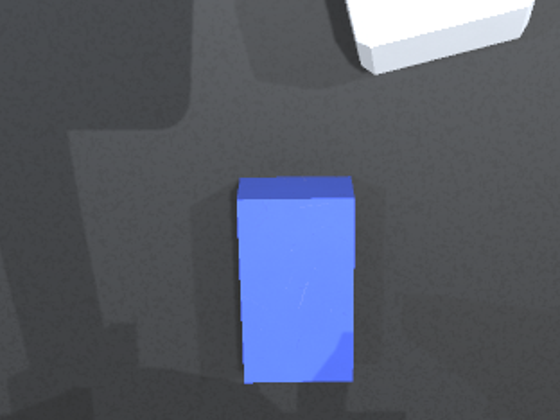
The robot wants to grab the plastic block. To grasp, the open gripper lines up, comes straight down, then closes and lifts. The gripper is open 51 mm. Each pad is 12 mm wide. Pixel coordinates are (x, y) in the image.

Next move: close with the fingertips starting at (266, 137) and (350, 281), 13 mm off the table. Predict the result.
A finger hits the plastic block on the way in.
